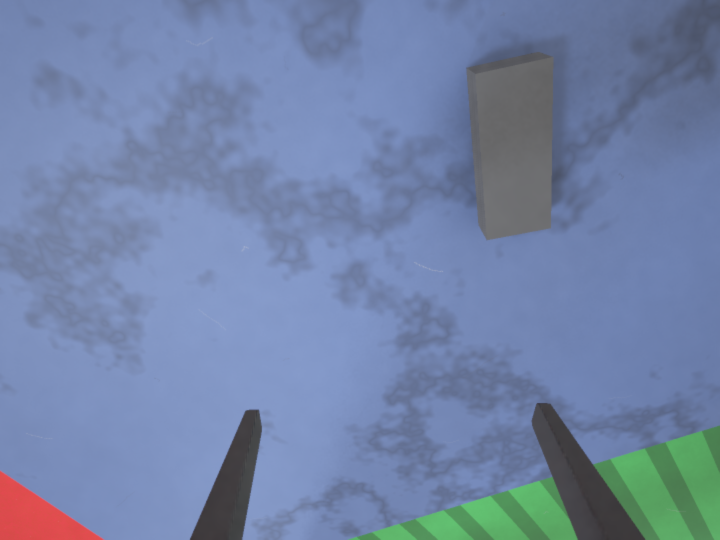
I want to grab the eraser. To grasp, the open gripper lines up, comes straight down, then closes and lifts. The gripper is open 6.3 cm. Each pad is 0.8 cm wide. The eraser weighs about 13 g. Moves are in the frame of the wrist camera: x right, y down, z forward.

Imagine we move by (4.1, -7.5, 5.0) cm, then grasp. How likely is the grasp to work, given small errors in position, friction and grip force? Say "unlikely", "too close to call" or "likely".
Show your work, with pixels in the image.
Open fingertips: (414, 150) and (599, 147)
Their height above the table: 0.7 cm
Way in: clear.
The fingers overlap it by 0.6 cm from their tips.
Width at the pads: 2.4 cm
Once gripped, the pads press on it about 10° from head-on.
Weight: about 13 g
Center of mass: (510, 152), 0.1 cm horizontally from the middle of where it's gripped
The pads can hold that.
Answer: likely

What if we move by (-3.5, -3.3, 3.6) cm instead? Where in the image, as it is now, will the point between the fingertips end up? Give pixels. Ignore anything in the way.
(274, 272)
